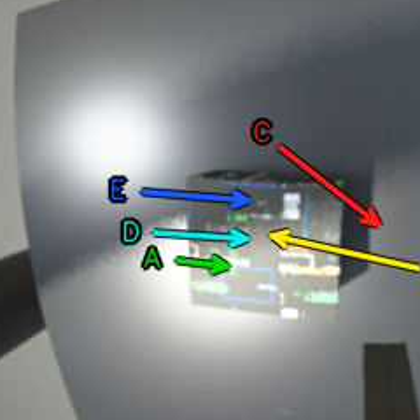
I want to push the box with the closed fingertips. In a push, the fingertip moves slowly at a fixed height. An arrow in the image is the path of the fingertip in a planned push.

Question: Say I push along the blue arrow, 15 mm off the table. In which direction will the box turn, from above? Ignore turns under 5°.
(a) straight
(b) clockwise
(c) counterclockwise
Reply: b
